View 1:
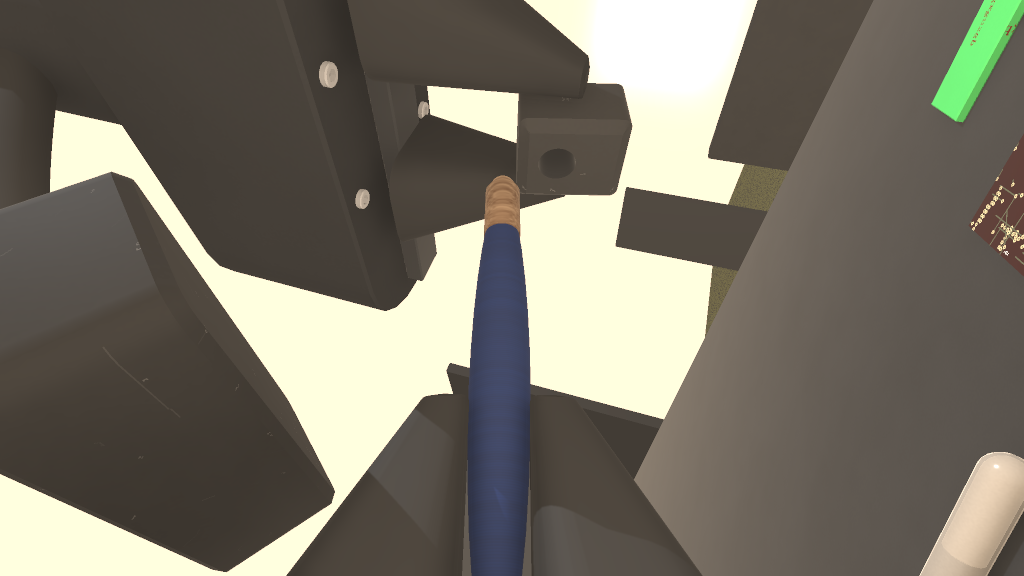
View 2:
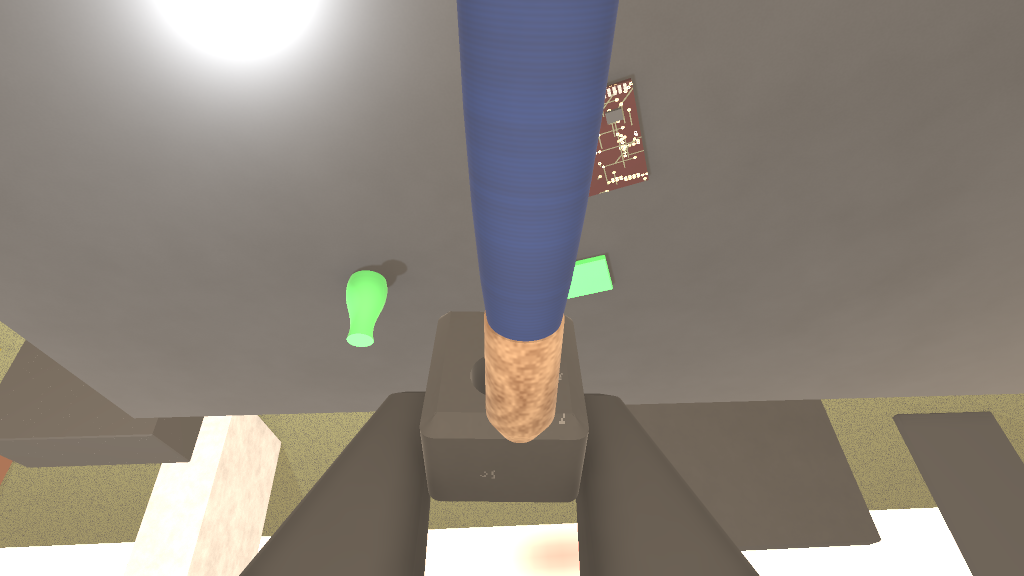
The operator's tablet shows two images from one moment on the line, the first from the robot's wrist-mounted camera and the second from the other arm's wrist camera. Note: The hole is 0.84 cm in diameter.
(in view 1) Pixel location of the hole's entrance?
(557, 164)
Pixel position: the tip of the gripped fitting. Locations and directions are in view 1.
(502, 183)
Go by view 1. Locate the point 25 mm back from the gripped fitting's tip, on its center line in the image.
(501, 270)
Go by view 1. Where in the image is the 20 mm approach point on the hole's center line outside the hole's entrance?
(562, 228)
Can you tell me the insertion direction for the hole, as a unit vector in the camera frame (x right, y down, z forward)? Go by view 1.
[0.00, -0.79, 0.61]
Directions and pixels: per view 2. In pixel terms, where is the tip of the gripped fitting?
(519, 426)
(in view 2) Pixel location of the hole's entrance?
(501, 374)
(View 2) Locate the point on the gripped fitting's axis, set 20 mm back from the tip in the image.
(525, 278)
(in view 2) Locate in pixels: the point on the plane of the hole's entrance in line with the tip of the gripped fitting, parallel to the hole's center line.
(518, 450)
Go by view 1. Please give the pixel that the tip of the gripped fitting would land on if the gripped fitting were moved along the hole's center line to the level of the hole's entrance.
(503, 170)
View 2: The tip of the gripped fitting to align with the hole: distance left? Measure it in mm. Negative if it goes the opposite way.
2
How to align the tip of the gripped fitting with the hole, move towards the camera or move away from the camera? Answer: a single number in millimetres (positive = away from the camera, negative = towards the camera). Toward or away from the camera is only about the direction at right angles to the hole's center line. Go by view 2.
12
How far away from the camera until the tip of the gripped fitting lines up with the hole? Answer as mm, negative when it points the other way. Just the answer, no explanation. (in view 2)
12
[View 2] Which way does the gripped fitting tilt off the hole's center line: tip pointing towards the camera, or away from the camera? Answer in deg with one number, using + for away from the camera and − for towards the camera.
0
